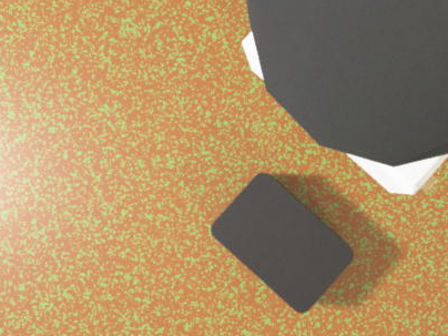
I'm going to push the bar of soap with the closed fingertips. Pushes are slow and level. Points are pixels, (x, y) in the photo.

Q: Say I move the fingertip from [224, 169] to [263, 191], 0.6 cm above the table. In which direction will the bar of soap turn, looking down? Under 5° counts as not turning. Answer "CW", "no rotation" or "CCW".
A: CW

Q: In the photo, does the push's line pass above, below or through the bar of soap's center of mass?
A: Above it

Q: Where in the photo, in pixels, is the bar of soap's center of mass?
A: [282, 239]

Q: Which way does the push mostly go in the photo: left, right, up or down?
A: right
